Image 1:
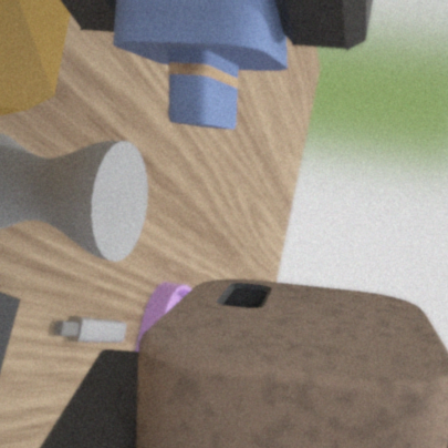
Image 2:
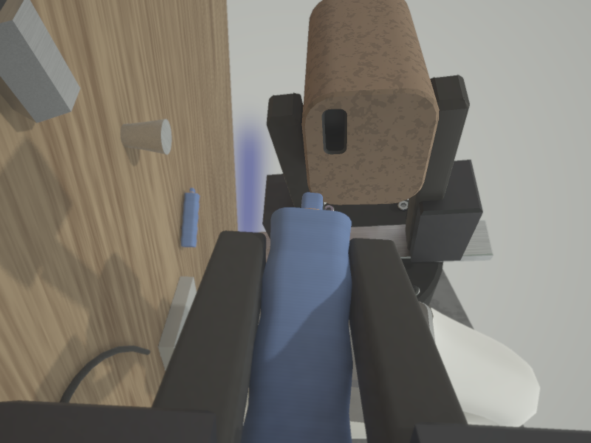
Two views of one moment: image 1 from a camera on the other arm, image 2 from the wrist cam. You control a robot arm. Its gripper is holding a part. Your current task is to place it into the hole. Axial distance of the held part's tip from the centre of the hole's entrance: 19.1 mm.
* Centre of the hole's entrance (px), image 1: (245, 294)
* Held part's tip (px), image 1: (204, 126)
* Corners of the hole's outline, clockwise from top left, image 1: (235, 283), (268, 286), (257, 308), (219, 303)
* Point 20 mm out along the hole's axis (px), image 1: (258, 124)
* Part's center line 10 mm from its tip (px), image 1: (206, 22)
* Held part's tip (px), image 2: (311, 210)
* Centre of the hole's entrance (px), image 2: (334, 132)
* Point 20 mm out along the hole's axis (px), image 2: (335, 197)
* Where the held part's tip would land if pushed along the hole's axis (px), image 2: (313, 149)
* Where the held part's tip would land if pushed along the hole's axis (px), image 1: (195, 298)
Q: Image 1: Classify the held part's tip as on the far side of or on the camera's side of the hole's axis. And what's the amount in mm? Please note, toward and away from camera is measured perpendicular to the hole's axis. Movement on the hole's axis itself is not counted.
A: Camera's side, 4 mm
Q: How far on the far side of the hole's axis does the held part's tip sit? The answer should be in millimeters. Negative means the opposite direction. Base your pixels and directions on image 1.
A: -4
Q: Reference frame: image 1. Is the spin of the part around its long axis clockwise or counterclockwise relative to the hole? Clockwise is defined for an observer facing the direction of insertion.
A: Clockwise
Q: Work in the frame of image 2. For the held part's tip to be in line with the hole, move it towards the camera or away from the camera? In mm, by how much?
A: Towards, 5 mm
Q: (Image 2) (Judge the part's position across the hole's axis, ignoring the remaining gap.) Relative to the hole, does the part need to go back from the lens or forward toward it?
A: Forward toward the lens, 5 mm.
